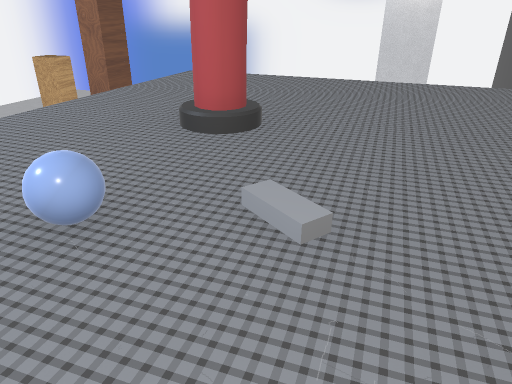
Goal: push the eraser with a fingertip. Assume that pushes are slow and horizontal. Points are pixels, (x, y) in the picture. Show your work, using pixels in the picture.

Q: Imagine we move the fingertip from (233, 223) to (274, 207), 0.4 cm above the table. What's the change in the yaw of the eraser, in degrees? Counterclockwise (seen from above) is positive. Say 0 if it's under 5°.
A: Center of mass: (283, 208)
Looking along the push, its line passes 0.7 cm left of the center of mass.
Pushing on the left turns it clockwise.
Answer: -35
